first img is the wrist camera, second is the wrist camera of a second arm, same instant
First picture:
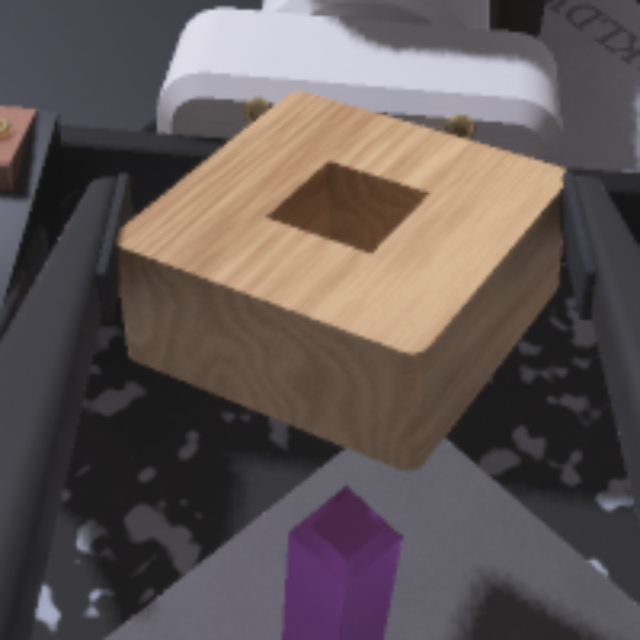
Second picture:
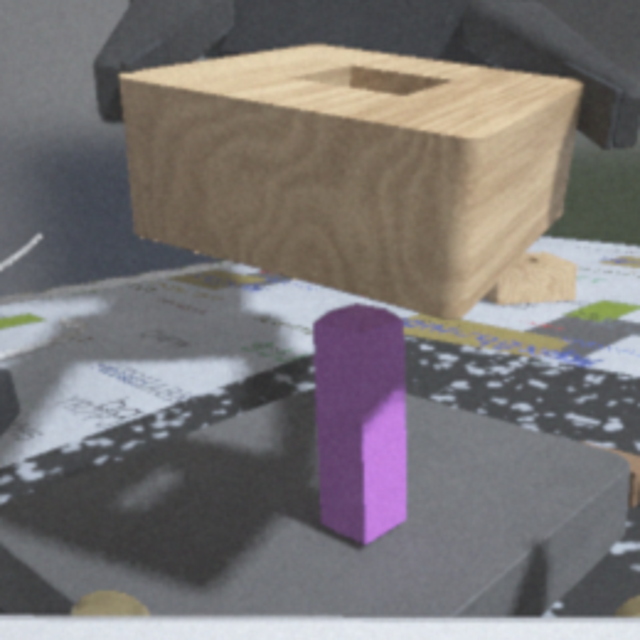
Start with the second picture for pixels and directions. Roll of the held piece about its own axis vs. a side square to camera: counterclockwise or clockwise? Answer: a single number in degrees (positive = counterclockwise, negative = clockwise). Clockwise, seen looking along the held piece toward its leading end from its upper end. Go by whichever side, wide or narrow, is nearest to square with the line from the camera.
-27
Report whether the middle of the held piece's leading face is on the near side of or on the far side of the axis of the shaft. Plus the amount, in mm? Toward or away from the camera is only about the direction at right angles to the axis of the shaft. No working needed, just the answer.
21.1 mm to the near side
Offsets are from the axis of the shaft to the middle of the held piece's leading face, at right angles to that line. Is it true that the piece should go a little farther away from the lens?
Yes
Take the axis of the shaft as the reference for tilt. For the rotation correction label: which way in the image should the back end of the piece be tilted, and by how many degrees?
Left, 4°
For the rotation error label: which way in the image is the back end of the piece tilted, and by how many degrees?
Right, 4°
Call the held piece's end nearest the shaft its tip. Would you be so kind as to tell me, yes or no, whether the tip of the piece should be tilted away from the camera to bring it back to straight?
No
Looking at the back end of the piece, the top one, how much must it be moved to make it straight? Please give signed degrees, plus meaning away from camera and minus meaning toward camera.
+13°
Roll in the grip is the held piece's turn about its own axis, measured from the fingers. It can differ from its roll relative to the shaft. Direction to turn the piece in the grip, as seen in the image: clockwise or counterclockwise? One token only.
counterclockwise
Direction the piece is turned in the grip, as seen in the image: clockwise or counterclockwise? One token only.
clockwise
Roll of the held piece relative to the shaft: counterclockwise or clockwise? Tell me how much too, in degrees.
15 deg counterclockwise
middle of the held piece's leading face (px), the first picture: (349, 319)
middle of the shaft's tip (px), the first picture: (346, 527)
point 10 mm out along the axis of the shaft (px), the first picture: (351, 486)
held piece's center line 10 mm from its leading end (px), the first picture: (349, 257)
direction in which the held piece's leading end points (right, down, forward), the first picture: [0.00, 0.79, 0.61]
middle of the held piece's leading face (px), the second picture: (367, 222)
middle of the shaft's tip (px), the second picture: (358, 309)
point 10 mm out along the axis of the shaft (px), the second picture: (356, 248)
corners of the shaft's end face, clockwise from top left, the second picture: (329, 310), (357, 302), (386, 308), (358, 316)
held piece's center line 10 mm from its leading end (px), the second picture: (371, 146)
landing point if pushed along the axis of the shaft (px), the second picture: (370, 345)
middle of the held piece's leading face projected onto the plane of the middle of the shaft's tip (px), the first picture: (341, 393)
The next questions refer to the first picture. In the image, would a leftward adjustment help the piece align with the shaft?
No
